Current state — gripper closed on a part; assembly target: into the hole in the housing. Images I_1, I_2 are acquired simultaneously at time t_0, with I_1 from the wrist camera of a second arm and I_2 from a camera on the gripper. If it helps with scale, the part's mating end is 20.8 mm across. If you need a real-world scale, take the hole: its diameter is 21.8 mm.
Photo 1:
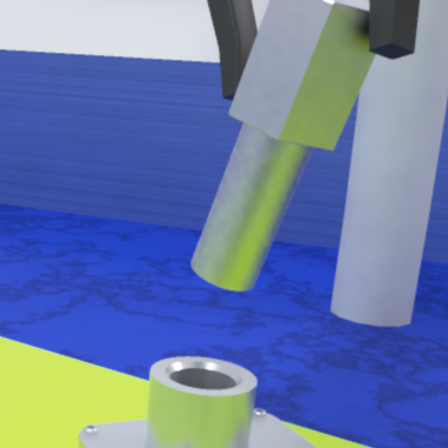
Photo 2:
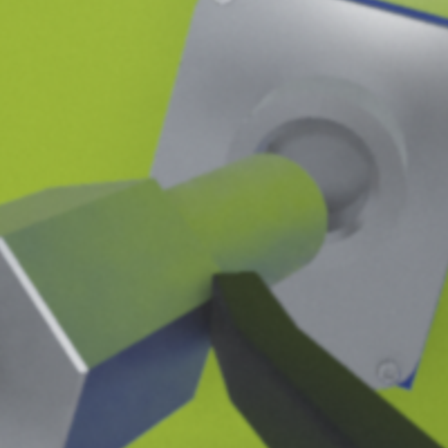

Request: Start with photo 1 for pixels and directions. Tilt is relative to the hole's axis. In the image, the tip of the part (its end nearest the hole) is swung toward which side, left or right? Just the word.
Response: left
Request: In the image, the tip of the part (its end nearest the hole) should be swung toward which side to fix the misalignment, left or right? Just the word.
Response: right
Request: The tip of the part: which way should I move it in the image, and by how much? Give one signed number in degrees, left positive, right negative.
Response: -14°
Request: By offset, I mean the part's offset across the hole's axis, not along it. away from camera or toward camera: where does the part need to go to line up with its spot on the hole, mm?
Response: away from camera, 4 mm
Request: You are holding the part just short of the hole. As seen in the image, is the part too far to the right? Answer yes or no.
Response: Yes
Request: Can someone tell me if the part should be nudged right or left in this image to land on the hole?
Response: It should be nudged left.
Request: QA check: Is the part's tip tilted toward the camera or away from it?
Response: The tip is tilted 12° away from the camera.
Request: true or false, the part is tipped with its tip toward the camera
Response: false
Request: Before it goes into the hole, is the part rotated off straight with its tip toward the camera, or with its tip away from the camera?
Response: It's rotated with its tip away from the camera.
